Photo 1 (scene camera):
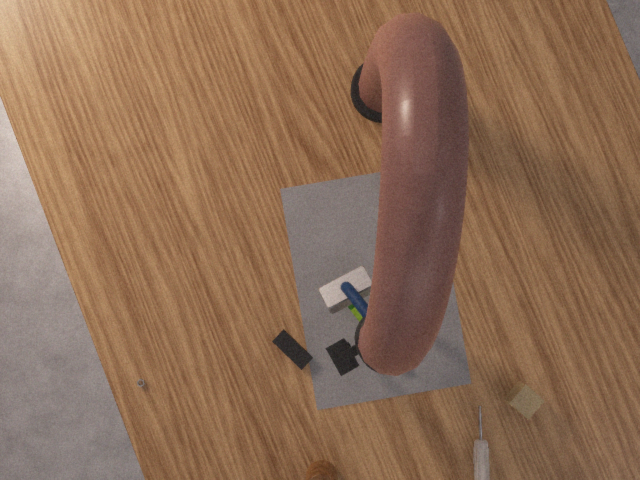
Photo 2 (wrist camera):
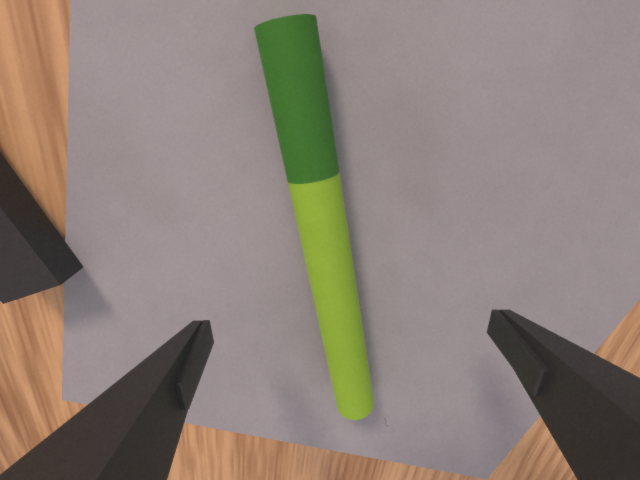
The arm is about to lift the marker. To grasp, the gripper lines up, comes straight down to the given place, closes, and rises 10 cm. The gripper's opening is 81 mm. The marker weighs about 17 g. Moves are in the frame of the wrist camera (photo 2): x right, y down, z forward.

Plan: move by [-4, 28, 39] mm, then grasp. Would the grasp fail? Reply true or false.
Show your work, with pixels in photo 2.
Open fingertips: [234, 373] and [431, 365]
Their height above the table: 7 mm
Way in: clear.
The fingers overlap it by 10 mm from their tips.
Width at the pads: 16 mm
Once gripped, the pads press on it head-on.
Weight: about 17 g
Center of mass: [328, 260], 52 mm horizontally from the middle of where it's gripped
The pads can hold that.
Answer: false

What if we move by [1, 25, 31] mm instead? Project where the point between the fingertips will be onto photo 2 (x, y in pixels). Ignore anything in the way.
[346, 369]

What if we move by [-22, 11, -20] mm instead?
[264, 395]

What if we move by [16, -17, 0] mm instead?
[406, 268]

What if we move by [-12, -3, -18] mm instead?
[308, 333]
